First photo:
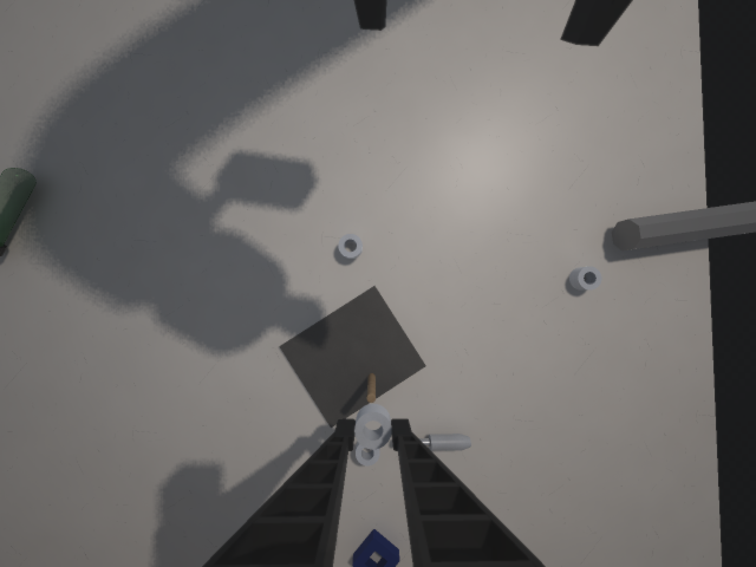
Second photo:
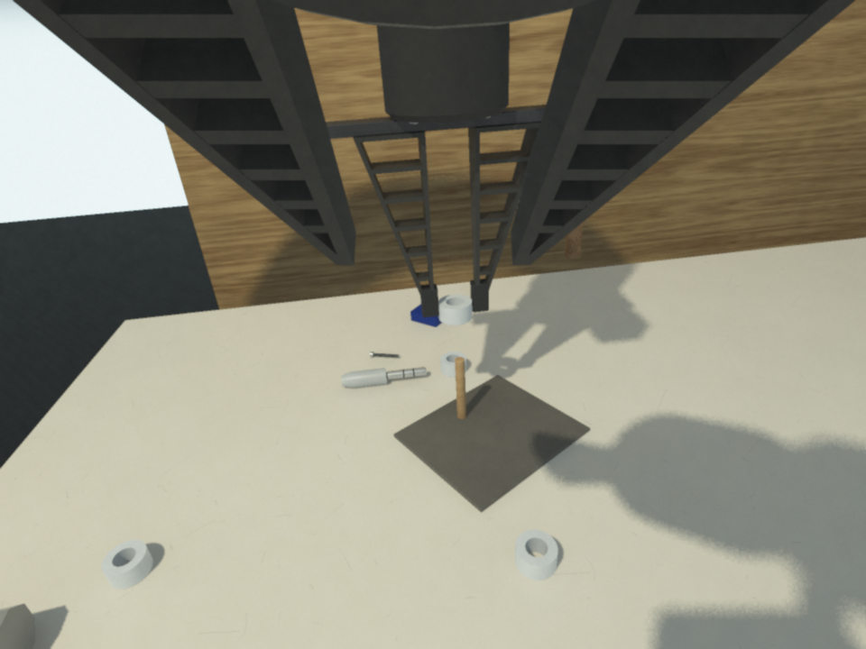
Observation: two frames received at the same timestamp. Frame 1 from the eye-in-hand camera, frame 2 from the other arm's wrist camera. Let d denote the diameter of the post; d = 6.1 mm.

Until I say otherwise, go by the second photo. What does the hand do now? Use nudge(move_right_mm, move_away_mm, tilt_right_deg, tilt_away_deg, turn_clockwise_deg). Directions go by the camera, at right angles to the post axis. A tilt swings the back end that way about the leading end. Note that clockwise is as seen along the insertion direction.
nudge(1.4, -0.7, 0, 0, 0)
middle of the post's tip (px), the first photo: [371, 398]
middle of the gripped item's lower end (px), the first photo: [373, 420]
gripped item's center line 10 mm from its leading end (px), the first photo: [373, 430]
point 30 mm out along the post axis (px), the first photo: [370, 420]
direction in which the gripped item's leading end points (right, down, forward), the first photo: [-0.02, 0.01, 1.00]
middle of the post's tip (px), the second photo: [459, 359]
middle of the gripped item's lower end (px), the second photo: [455, 317]
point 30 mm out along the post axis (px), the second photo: [457, 316]
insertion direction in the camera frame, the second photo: [0.06, 0.87, 0.49]
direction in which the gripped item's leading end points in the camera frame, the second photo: [0.06, 0.87, 0.48]
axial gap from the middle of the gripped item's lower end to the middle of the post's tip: 29.0 mm
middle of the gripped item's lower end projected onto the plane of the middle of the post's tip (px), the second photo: [457, 358]
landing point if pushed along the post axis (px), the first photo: [373, 400]
